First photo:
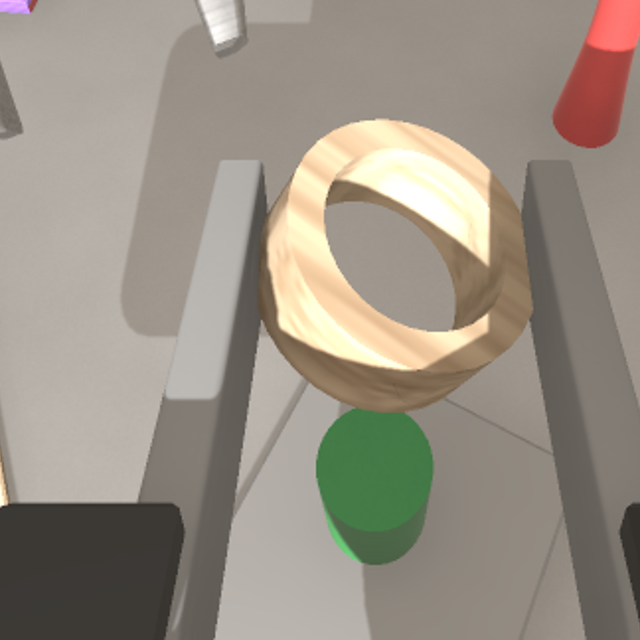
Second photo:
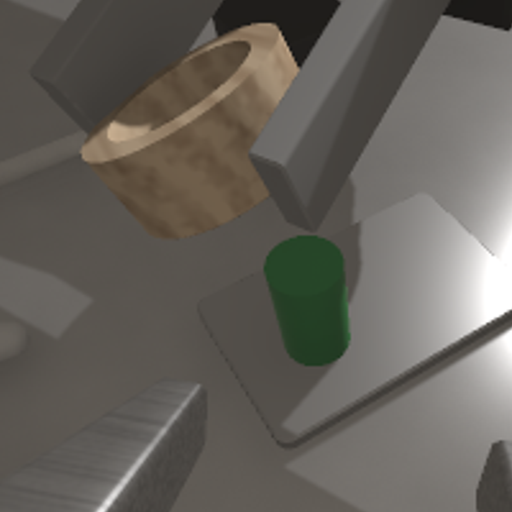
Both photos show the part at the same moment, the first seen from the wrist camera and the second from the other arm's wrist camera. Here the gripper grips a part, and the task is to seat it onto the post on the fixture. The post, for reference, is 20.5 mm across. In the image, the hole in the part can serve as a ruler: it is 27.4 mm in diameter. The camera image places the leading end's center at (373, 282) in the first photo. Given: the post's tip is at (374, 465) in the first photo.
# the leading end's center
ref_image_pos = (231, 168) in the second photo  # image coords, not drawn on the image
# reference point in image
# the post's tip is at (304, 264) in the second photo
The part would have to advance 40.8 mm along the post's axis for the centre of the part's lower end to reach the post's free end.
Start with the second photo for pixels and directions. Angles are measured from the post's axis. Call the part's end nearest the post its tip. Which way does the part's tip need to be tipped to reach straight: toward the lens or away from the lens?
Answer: Away from the lens, by 15°.

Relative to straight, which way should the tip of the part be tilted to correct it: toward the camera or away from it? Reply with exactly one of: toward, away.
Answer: away

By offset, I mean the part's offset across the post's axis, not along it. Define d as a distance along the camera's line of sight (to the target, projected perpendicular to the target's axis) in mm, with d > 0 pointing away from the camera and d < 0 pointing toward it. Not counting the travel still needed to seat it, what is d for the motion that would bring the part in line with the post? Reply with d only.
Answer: 11.1

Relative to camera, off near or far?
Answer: Near

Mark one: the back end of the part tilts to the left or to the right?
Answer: left

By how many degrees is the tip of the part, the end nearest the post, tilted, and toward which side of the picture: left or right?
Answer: 19° to the right
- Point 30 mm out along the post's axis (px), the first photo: (373, 412)
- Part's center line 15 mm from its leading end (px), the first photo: (416, 235)
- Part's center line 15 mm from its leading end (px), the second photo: (178, 90)
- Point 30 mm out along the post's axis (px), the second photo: (287, 167)
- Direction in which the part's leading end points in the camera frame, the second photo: [0.41, 0.61, 0.68]
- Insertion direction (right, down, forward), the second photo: [0.04, 0.53, 0.85]
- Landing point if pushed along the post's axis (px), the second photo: (269, 306)
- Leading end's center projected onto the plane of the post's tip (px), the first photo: (375, 375)
